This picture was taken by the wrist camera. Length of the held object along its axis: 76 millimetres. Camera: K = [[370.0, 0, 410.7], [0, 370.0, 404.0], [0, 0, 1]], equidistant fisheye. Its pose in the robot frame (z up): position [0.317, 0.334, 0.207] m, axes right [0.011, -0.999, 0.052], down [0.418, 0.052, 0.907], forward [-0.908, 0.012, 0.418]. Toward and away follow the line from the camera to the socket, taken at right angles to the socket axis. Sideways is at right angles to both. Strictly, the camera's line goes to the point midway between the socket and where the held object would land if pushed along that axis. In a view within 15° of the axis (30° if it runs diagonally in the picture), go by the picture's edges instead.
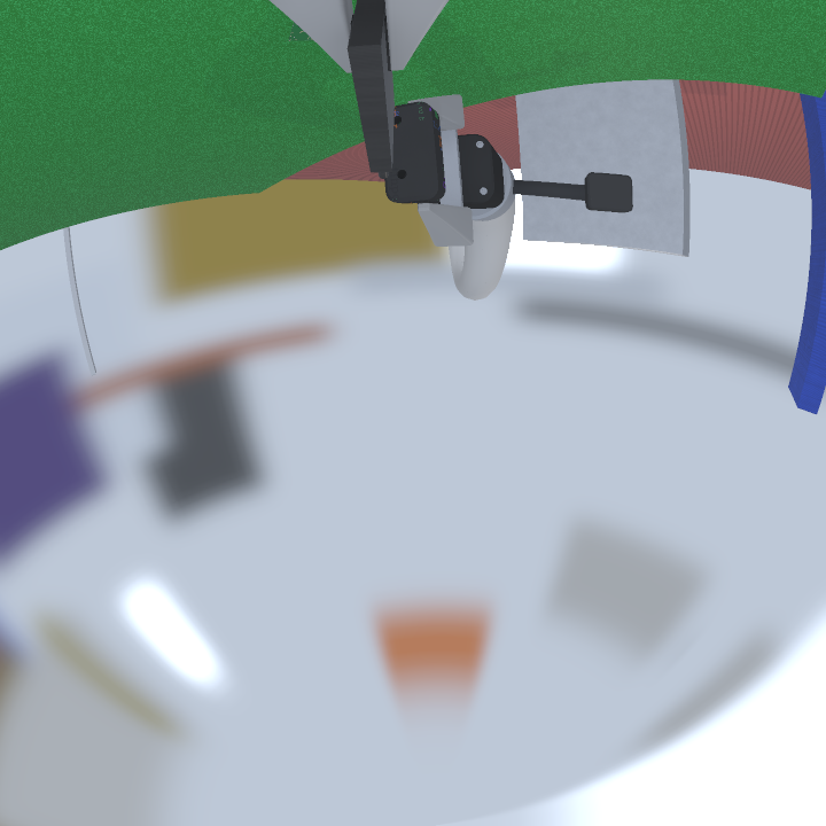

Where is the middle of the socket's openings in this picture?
(399, 146)
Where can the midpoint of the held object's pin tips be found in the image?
(384, 149)
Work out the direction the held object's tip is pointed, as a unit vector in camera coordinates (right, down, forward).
[0.00, -0.02, 1.00]
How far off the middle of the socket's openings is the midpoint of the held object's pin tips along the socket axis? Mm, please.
21.7 mm
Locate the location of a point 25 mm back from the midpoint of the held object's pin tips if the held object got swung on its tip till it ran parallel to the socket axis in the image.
(358, 140)
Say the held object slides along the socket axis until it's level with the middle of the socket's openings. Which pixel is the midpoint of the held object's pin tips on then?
(402, 156)
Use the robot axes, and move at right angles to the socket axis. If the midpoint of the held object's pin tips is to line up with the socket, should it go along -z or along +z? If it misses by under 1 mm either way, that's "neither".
-z
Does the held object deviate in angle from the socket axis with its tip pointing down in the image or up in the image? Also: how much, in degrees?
33° down
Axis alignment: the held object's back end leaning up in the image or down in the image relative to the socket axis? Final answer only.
up
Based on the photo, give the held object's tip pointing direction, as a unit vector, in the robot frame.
[-0.91, 0.01, 0.40]
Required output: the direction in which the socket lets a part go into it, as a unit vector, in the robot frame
[-0.93, -0.36, -0.04]
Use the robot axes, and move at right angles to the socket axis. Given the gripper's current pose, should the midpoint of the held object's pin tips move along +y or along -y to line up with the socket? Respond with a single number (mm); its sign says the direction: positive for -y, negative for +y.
-1.2
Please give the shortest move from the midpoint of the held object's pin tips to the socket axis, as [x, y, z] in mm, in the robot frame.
[-0.2, 1.2, -5.8]
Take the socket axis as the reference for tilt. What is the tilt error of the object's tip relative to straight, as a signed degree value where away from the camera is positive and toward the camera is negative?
+4°
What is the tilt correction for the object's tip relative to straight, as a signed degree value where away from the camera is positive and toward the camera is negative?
-4°
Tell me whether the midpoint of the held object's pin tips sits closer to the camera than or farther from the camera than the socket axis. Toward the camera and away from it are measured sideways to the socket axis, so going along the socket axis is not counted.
closer
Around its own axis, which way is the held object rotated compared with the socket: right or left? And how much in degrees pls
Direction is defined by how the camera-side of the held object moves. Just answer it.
0°
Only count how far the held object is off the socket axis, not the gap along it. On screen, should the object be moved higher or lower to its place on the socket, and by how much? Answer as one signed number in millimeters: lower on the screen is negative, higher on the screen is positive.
+4.3 mm
